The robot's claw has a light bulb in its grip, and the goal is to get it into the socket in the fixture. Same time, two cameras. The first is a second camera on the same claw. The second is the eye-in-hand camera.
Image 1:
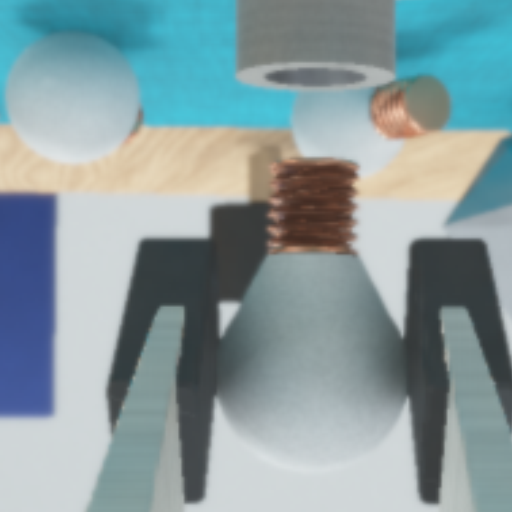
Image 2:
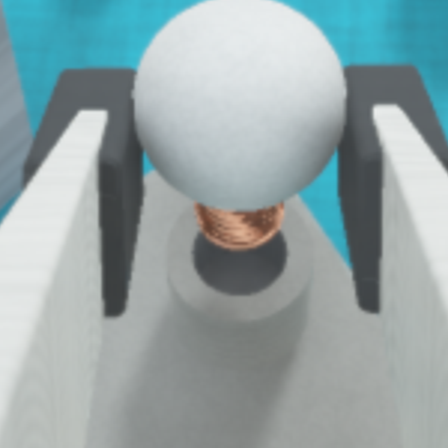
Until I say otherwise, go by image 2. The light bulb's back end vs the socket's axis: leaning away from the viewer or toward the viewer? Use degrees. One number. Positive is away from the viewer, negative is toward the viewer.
-2.5
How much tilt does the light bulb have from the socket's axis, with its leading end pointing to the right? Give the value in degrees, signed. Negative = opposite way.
-0.5
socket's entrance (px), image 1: [315, 77]
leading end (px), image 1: [315, 163]
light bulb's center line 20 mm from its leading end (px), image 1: [312, 319]
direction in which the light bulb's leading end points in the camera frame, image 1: [0.01, -1.00, 0.08]
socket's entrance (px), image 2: [239, 252]
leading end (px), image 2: [239, 210]
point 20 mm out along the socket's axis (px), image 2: [239, 176]
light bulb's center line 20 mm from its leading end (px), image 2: [239, 132]
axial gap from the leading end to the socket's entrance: 0.0110 m
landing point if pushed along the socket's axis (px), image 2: [239, 250]
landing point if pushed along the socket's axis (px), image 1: [315, 77]
